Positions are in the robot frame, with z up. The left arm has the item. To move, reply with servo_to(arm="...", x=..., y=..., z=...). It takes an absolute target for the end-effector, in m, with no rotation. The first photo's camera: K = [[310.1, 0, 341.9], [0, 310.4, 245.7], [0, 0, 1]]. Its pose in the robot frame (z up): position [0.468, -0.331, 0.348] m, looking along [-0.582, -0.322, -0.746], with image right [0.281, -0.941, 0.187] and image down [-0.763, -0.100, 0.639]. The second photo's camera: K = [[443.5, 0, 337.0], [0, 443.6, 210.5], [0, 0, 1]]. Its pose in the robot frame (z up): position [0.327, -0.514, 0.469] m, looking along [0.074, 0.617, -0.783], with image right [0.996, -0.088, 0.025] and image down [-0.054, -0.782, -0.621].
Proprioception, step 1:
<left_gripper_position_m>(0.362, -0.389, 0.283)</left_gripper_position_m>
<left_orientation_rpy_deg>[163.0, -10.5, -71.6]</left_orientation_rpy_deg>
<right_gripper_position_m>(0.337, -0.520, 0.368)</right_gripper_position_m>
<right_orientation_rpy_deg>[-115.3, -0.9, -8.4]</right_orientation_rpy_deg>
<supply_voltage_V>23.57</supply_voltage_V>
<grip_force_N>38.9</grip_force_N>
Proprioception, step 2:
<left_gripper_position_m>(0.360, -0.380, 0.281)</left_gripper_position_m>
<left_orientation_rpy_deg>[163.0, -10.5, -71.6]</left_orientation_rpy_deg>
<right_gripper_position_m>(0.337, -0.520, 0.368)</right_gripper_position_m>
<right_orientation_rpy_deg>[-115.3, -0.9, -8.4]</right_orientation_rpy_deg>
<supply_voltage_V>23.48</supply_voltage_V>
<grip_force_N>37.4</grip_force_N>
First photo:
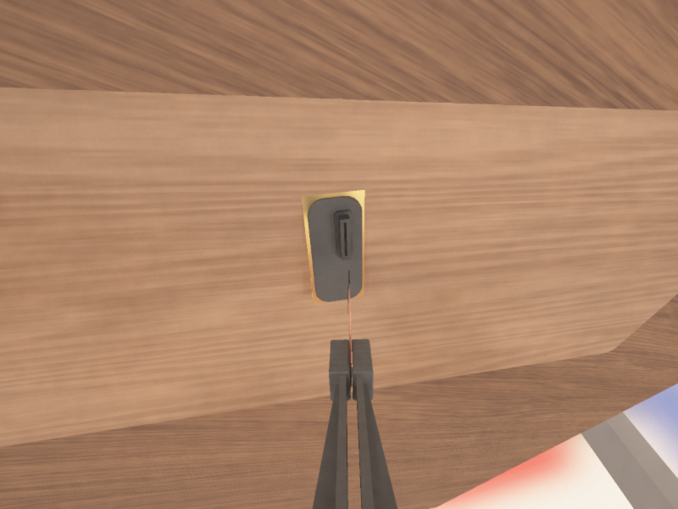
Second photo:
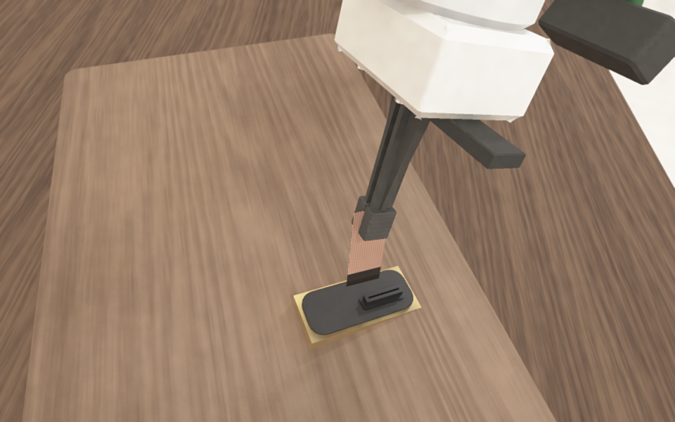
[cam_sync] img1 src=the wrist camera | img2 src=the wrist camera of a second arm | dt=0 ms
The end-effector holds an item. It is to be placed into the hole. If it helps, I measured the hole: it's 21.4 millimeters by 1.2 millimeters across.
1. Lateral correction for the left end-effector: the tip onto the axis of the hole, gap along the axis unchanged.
servo_to(arm="left", x=0.377, y=-0.377, z=0.279)
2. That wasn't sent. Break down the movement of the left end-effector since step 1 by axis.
(-0.002, 0.009, -0.002)
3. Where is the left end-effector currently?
(0.360, -0.380, 0.281)
